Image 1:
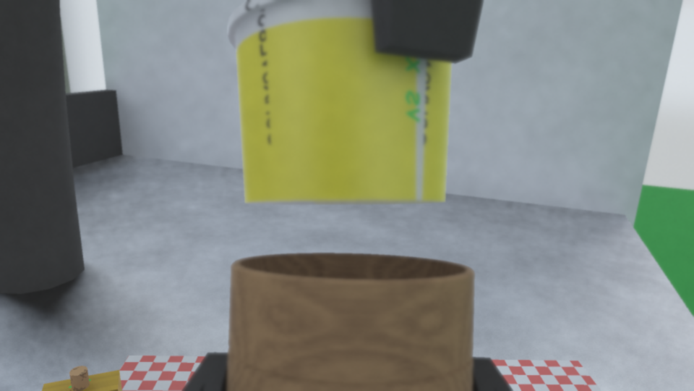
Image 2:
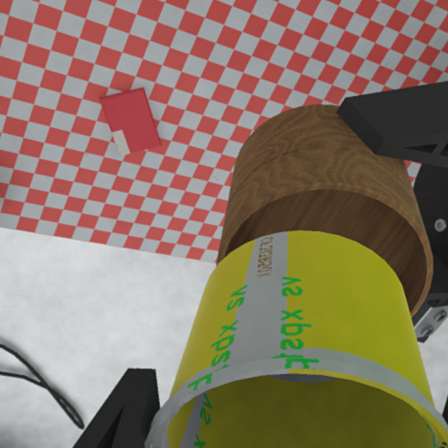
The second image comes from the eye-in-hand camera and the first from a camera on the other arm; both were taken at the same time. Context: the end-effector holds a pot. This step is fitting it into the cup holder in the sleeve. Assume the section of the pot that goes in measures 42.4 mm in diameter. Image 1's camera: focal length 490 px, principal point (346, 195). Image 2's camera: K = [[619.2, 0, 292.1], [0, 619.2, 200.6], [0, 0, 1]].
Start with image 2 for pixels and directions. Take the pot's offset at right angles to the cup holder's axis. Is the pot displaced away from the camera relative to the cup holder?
No
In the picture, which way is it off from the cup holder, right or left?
left
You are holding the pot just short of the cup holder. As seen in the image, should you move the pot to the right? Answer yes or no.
Yes
